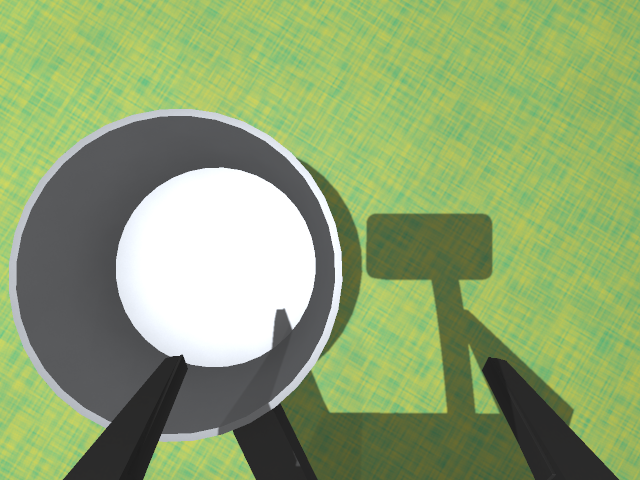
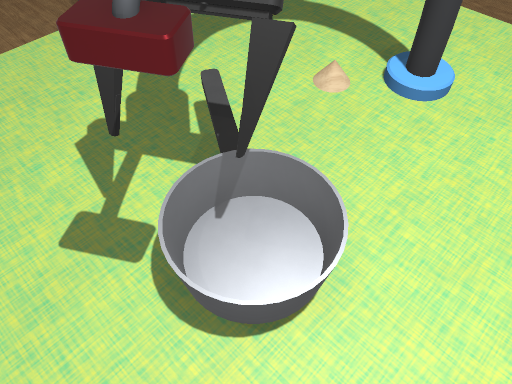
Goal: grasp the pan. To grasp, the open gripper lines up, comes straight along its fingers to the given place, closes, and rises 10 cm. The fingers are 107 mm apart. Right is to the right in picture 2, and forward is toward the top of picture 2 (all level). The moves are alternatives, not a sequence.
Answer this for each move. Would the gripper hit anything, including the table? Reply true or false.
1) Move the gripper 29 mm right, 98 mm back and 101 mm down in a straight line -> true
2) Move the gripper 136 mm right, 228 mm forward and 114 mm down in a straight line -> true
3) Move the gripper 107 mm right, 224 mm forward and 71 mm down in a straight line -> true
